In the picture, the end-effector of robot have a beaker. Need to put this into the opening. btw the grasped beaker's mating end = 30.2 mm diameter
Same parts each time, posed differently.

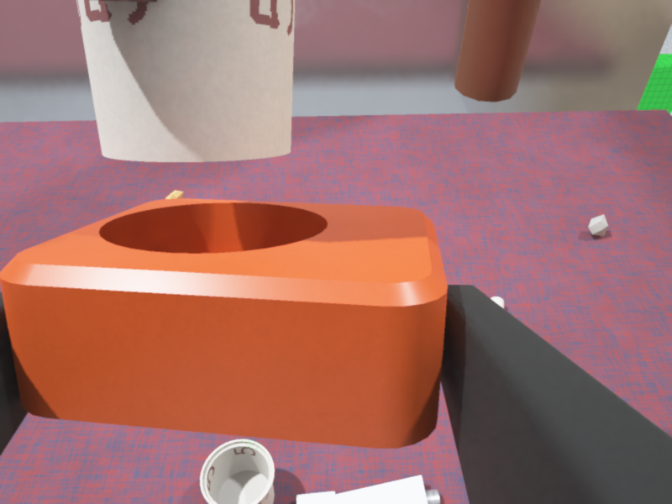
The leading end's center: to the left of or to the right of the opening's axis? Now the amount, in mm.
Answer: Left, 2.3 mm

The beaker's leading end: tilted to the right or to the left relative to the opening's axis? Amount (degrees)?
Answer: 0 degrees

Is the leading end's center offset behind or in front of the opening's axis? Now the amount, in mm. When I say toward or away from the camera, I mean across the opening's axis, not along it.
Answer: Behind, 1.0 mm

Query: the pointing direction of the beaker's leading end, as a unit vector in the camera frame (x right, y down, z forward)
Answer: [-0.01, 0.96, 0.28]

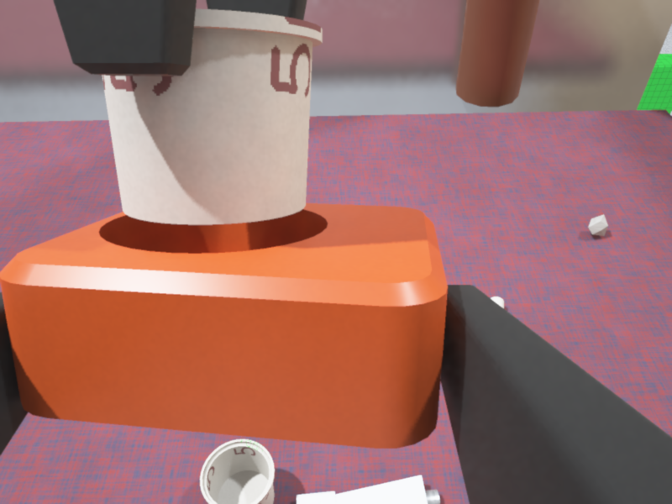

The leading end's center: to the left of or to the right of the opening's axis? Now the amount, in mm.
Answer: 0.0 mm

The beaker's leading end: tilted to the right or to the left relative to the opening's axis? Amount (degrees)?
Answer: 0 degrees

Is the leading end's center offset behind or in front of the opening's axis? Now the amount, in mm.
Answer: 0.0 mm

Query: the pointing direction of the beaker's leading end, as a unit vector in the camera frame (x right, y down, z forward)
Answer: [-0.01, 0.96, 0.28]

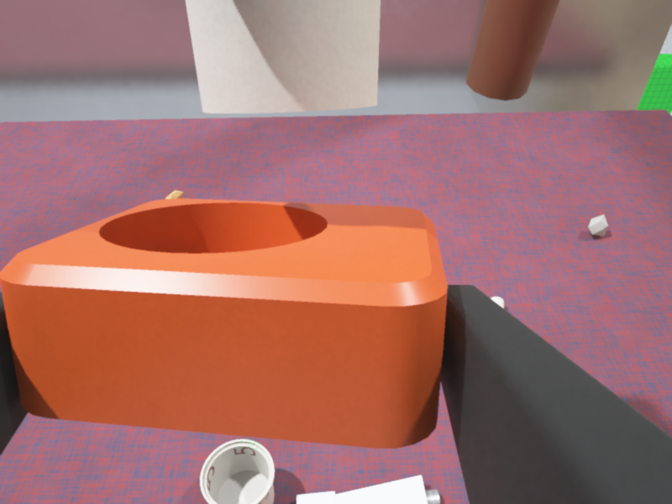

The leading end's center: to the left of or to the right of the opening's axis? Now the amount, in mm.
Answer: Right, 13.1 mm

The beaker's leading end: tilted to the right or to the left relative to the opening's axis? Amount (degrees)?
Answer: Right, 3 degrees

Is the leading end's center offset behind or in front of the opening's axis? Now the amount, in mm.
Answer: Behind, 5.0 mm

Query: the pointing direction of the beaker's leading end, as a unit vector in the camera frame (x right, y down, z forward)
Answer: [0.04, 0.95, 0.31]

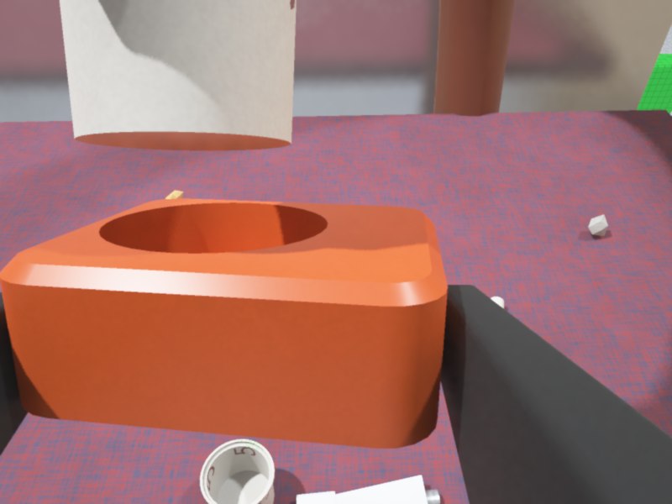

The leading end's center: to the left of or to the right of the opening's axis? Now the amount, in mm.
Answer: Left, 3.9 mm

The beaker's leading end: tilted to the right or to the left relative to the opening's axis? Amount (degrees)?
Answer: Left, 2 degrees

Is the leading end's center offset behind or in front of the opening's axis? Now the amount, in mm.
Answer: In front, 9.2 mm

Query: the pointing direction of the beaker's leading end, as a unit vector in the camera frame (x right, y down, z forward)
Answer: [0.00, 0.99, 0.11]

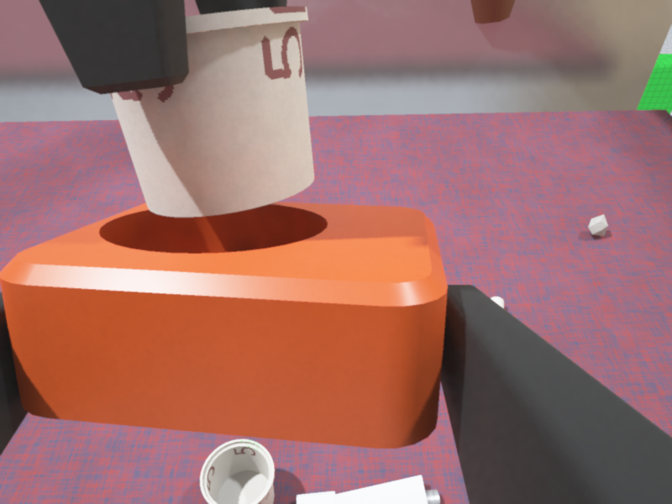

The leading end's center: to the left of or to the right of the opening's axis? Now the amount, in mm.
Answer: Right, 2.8 mm

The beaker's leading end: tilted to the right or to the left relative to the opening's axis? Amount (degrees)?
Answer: Right, 9 degrees

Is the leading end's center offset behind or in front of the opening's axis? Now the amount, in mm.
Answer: Behind, 6.3 mm

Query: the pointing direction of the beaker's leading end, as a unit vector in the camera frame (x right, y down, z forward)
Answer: [0.12, 0.92, 0.38]

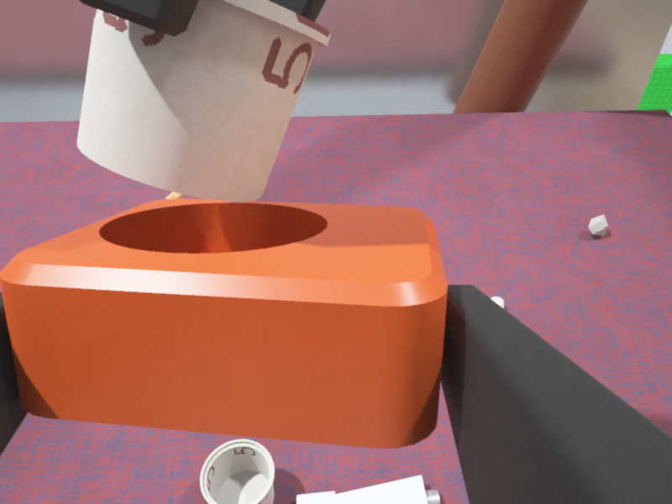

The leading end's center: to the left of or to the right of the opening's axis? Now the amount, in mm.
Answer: Left, 6.4 mm

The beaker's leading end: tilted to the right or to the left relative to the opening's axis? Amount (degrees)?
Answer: Left, 17 degrees

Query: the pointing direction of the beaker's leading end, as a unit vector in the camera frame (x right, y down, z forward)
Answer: [-0.33, 0.90, 0.29]

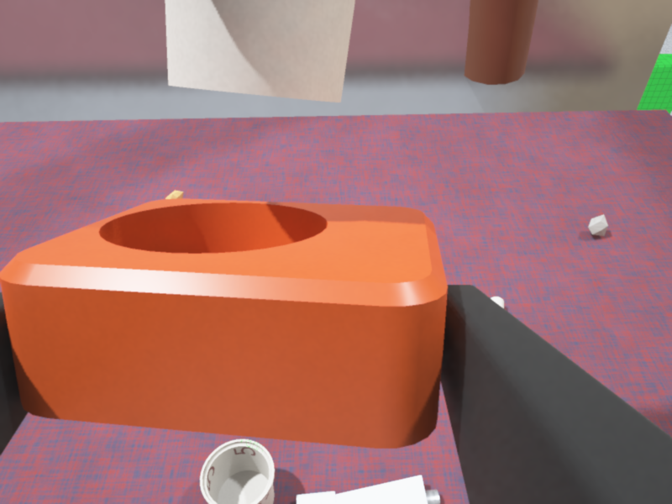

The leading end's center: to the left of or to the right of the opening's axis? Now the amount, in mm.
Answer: Right, 7.5 mm

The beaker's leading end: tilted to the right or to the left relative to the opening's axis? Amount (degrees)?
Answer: Left, 5 degrees

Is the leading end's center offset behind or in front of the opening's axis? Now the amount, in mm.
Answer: Behind, 8.1 mm

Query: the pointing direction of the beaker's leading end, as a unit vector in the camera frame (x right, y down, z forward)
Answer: [-0.10, 0.96, 0.28]

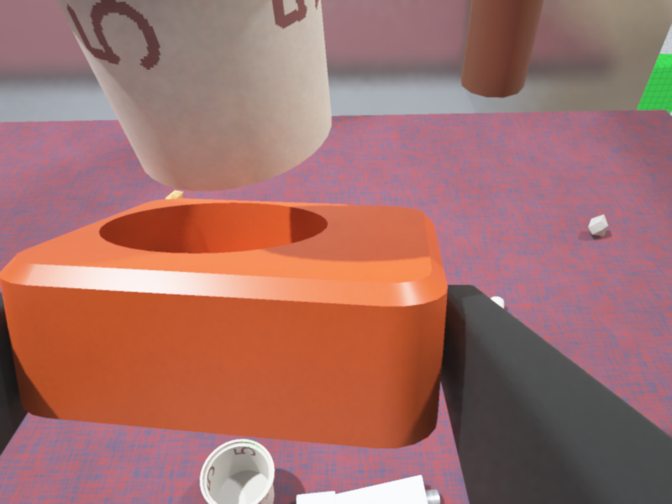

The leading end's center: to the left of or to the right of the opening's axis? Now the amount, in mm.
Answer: Right, 3.5 mm

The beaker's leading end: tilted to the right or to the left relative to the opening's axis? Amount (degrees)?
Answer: Right, 13 degrees

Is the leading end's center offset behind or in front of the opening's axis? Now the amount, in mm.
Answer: In front, 5.5 mm

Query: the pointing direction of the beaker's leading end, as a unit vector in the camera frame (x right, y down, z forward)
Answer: [0.12, 0.72, 0.69]
